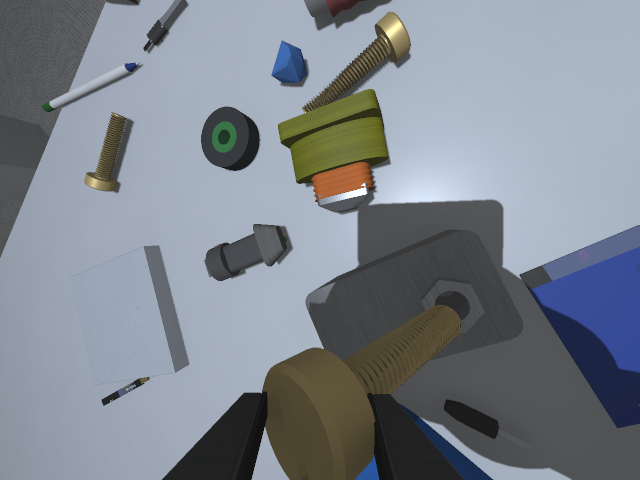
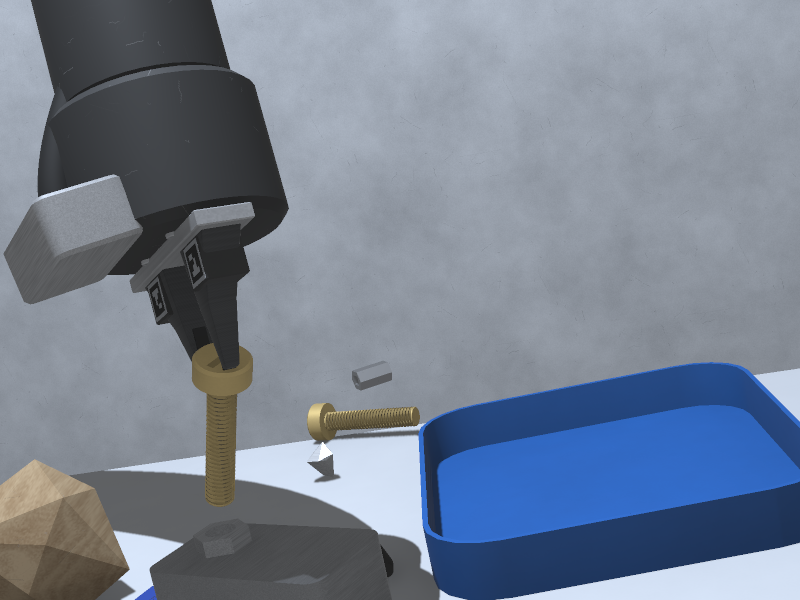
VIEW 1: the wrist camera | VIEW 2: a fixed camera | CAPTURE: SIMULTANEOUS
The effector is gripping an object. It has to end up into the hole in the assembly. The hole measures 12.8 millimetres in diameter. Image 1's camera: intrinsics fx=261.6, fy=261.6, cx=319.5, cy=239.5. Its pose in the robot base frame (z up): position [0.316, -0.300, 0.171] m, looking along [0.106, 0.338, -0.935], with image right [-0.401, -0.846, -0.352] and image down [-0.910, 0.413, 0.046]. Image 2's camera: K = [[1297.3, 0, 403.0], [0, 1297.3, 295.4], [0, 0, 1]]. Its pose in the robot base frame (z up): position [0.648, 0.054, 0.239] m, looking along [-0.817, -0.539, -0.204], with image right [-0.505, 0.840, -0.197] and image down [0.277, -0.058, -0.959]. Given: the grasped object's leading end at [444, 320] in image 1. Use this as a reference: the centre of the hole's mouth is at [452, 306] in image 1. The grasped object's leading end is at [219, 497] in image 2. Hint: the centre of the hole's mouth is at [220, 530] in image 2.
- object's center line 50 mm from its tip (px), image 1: [357, 384]
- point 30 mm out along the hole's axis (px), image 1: [464, 334]
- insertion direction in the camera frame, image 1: [0.35, -0.05, 0.94]
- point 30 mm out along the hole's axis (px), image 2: [203, 461]
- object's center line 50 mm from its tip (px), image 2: [221, 397]
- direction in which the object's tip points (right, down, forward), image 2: [-0.09, 0.85, 0.52]
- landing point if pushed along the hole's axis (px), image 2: [227, 531]
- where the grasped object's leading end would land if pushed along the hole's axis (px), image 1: [441, 308]
